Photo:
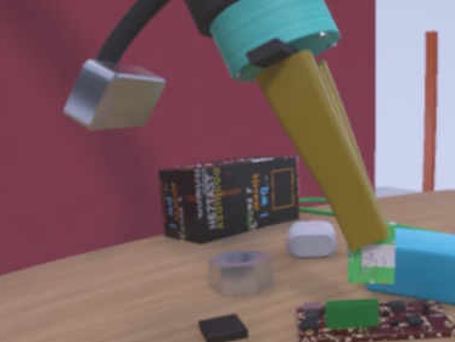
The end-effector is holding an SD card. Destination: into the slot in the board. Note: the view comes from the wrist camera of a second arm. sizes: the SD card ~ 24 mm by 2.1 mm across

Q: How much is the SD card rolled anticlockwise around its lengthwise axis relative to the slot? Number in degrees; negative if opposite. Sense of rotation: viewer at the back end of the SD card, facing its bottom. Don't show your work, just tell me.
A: -13

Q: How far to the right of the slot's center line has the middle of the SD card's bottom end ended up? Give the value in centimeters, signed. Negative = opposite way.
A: 0.97

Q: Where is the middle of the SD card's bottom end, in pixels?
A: [370, 283]

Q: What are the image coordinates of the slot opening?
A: [352, 301]

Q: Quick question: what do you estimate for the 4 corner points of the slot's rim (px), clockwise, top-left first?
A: [328, 301], [375, 299], [376, 301], [328, 303]

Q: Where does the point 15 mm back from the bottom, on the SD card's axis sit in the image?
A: [371, 255]

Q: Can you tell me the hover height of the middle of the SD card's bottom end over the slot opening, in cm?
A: 0.97

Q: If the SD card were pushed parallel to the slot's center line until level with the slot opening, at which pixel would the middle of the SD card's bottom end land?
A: [370, 300]

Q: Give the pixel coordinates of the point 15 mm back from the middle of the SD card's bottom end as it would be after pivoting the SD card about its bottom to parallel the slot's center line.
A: [371, 255]
